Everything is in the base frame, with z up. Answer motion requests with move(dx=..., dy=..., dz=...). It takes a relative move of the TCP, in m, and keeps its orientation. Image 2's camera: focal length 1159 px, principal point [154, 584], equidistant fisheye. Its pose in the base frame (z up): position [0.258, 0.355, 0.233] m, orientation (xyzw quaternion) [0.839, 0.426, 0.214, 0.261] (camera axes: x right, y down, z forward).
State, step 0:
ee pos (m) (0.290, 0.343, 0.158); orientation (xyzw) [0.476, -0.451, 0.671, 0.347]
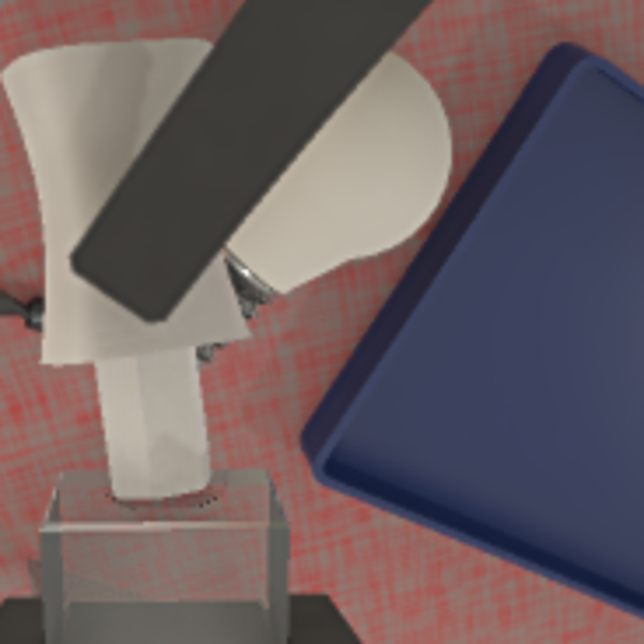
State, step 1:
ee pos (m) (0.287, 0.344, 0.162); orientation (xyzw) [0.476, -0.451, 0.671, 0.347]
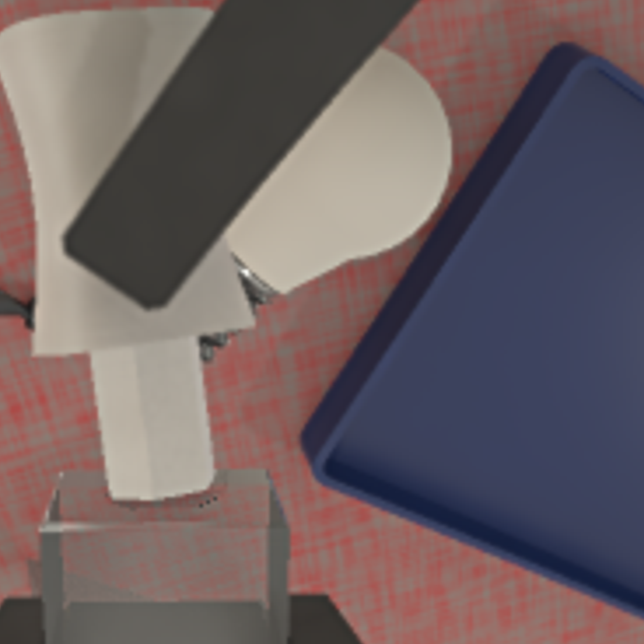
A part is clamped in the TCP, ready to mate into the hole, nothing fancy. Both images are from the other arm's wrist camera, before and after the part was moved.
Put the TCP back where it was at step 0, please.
move(dx=0.003, dy=-0.001, dz=-0.004)
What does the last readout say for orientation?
[0.476, -0.451, 0.671, 0.347]
